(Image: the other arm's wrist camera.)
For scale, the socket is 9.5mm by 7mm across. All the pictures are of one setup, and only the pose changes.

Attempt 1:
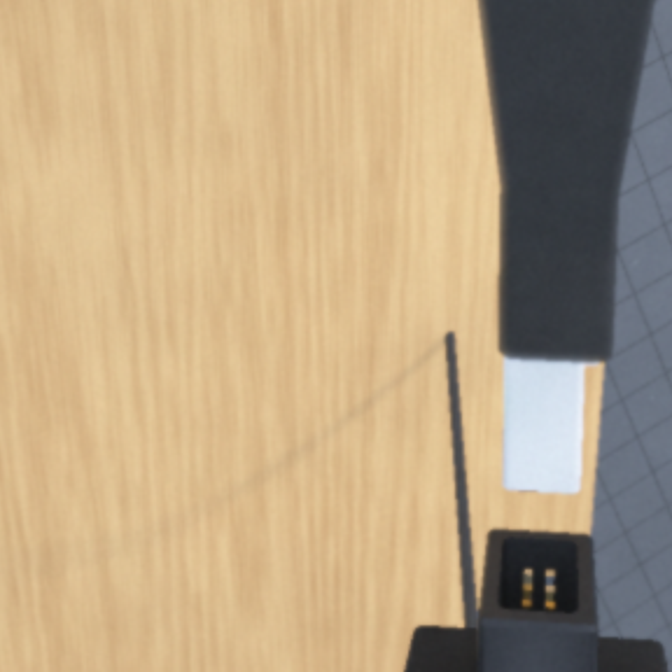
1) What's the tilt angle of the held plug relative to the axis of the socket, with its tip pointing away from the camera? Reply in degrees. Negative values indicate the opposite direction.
0
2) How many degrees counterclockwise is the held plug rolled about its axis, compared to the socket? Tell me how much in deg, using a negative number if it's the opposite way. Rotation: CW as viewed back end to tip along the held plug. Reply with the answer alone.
0
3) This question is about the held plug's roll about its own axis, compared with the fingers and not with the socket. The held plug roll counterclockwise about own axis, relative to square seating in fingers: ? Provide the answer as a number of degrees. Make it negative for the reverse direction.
0
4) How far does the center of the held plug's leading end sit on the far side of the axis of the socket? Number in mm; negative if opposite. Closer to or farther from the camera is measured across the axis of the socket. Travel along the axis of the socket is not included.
0.0
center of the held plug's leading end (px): (541, 463)
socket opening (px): (539, 573)
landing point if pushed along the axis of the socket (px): (539, 573)

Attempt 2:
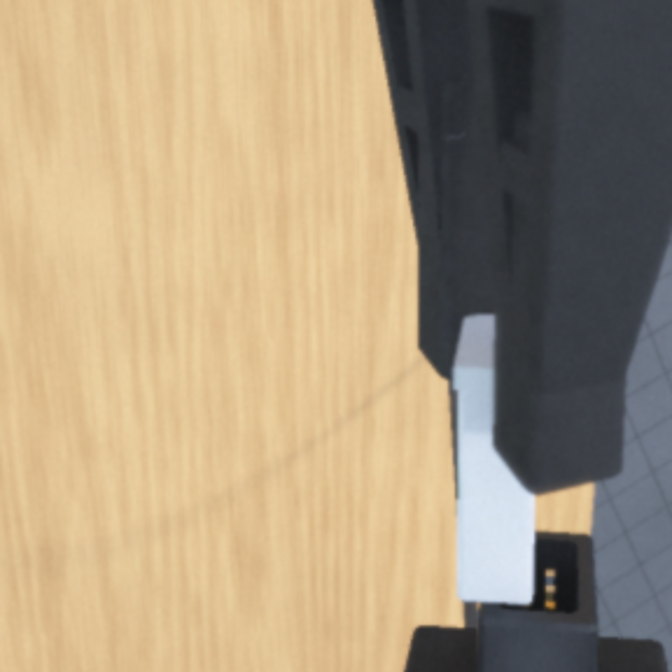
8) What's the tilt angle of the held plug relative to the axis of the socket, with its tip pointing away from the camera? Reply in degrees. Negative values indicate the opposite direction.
0
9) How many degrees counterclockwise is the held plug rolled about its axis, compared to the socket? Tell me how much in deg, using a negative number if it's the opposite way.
0
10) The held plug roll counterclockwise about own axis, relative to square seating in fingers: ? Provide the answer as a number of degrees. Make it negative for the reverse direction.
-26
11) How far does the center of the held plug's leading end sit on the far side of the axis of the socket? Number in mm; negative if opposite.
0.1
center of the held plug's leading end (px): (497, 569)
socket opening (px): (539, 573)
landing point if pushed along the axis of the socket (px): (497, 570)
